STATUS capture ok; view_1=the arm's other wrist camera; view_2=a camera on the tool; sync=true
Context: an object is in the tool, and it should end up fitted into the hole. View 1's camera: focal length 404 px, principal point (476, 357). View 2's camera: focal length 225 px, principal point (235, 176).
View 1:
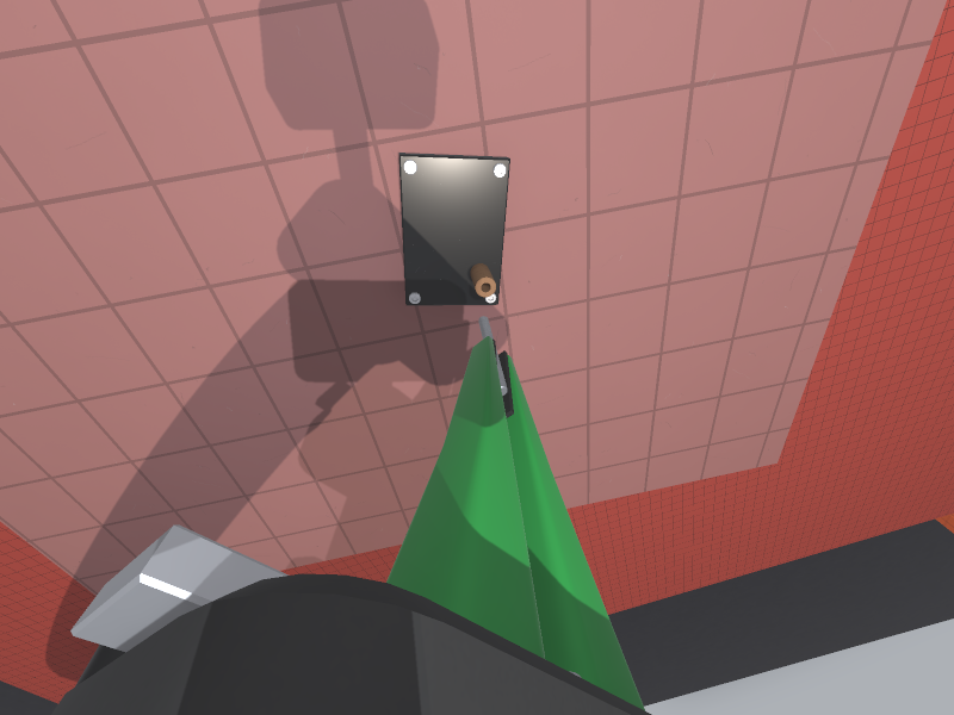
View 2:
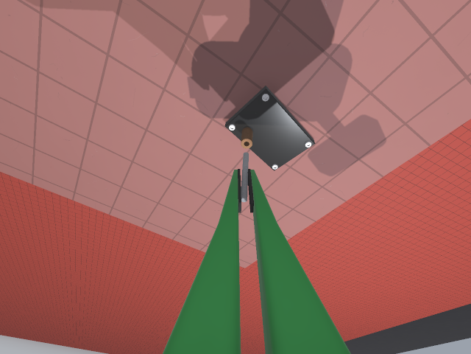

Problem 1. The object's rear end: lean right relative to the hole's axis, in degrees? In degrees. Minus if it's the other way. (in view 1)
-2
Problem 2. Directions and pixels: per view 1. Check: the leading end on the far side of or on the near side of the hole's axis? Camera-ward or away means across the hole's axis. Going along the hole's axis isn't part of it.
far side
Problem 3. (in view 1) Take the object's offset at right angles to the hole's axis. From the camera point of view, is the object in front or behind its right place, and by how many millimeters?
Behind, 2.9 mm
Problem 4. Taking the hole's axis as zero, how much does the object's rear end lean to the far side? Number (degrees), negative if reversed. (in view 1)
1
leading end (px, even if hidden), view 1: (483, 319)
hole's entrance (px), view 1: (485, 287)
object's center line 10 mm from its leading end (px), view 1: (485, 330)
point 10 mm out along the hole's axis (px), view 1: (488, 294)
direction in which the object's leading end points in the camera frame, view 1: [-0.11, -0.54, 0.83]
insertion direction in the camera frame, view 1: [-0.13, -0.52, 0.84]
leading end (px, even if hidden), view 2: (246, 154)
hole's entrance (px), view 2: (246, 143)
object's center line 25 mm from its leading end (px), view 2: (245, 171)
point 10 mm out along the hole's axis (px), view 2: (246, 149)
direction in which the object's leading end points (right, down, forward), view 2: [0.06, -0.62, 0.78]
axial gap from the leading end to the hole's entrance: 28.1 mm
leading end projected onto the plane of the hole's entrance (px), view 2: (246, 137)
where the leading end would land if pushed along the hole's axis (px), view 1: (475, 296)
